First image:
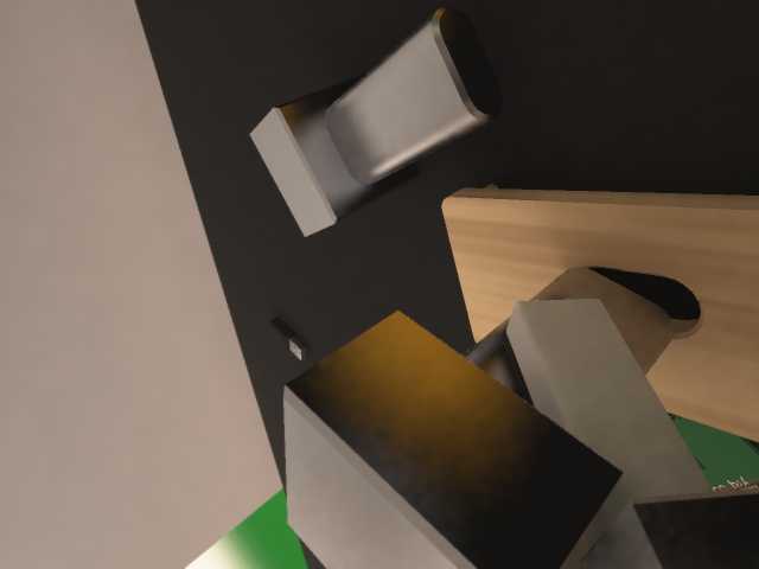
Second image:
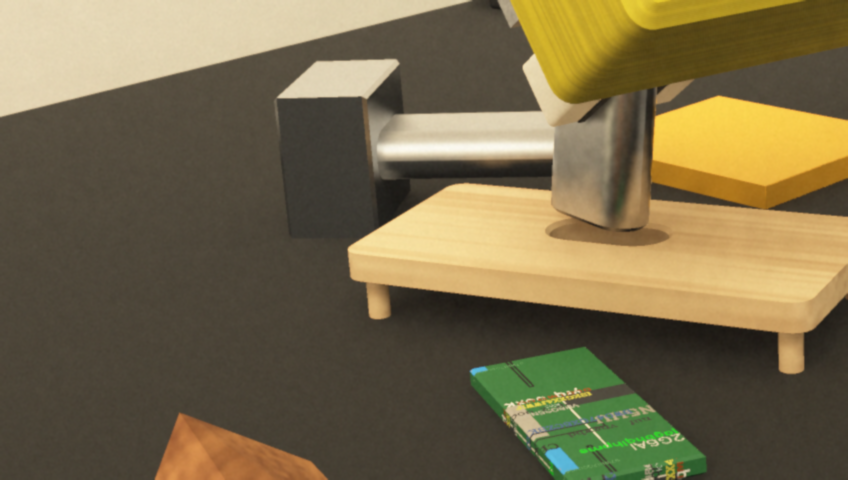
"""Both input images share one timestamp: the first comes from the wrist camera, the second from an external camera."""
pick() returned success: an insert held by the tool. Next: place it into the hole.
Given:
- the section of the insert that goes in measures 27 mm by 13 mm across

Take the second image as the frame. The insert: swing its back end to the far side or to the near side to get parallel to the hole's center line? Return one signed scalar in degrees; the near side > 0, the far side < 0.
2
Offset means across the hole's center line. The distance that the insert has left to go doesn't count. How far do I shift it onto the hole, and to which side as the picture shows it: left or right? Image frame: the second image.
2 mm to the right
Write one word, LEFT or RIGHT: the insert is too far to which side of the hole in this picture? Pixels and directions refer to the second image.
LEFT
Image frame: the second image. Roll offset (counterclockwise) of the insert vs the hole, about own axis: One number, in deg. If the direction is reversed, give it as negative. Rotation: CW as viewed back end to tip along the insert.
-25
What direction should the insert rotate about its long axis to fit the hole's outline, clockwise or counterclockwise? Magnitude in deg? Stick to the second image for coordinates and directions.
25° counterclockwise
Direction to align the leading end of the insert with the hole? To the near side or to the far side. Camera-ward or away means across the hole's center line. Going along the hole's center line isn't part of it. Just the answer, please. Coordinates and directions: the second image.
near side
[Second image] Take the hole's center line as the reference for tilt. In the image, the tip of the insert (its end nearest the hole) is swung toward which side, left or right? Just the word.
left
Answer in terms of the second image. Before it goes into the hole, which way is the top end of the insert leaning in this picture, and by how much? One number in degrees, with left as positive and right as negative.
-6°
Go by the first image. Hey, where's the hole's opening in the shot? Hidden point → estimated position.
(630, 301)
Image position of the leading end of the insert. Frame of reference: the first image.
(614, 306)
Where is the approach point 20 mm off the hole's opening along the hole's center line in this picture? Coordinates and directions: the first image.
(583, 348)
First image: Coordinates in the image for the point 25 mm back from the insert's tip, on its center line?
(560, 361)
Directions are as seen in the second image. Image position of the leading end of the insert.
(599, 217)
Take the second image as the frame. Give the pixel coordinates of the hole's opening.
(608, 231)
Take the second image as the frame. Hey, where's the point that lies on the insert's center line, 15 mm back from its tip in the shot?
(602, 153)
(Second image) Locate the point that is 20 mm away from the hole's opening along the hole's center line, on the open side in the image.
(603, 146)
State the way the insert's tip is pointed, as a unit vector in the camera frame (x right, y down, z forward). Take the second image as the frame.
[-0.03, 0.96, 0.29]
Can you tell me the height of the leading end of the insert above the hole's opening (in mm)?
3
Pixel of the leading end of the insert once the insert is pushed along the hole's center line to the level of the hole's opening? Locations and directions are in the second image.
(599, 230)
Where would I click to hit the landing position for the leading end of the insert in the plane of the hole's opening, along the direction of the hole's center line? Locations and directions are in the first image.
(620, 299)
